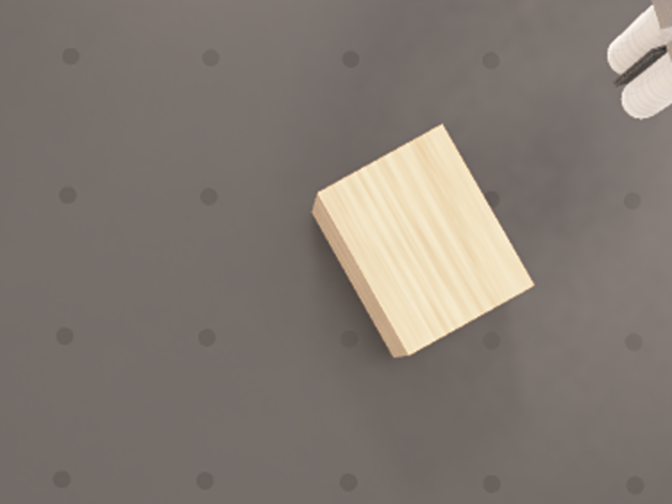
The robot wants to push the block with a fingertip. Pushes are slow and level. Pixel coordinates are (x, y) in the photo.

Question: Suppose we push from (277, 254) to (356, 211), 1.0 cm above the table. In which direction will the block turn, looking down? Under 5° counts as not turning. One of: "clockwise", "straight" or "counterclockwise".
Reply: clockwise
